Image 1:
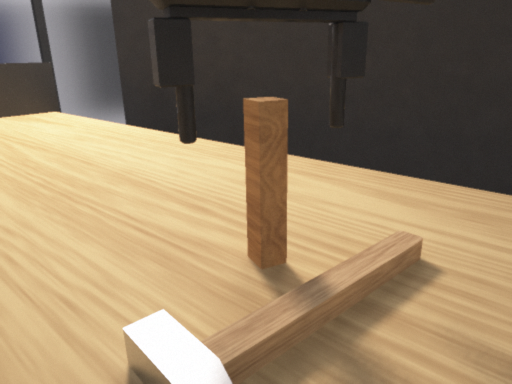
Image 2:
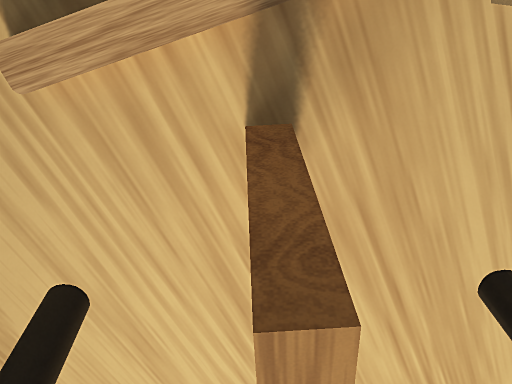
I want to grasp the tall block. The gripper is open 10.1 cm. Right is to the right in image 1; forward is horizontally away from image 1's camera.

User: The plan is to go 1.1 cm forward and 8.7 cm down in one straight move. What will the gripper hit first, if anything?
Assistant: The tall block
